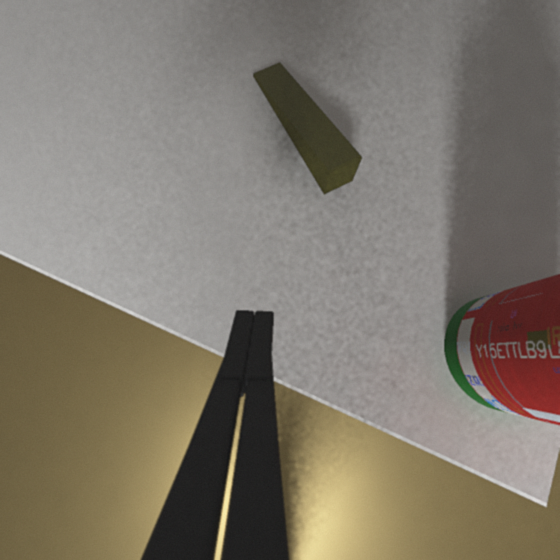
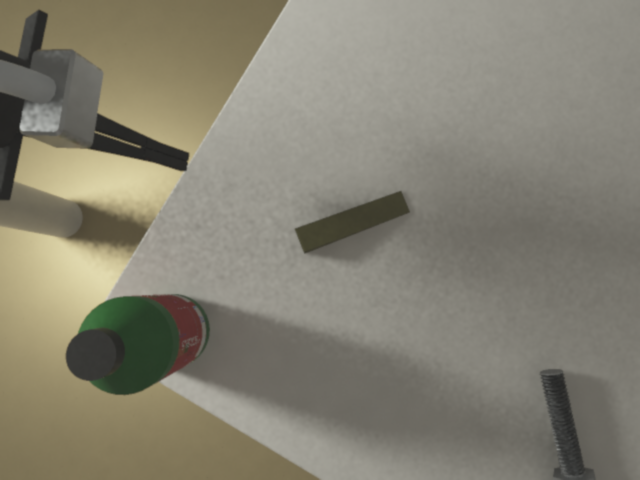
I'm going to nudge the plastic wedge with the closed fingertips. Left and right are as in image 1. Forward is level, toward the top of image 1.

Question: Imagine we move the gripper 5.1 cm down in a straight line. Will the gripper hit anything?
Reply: No
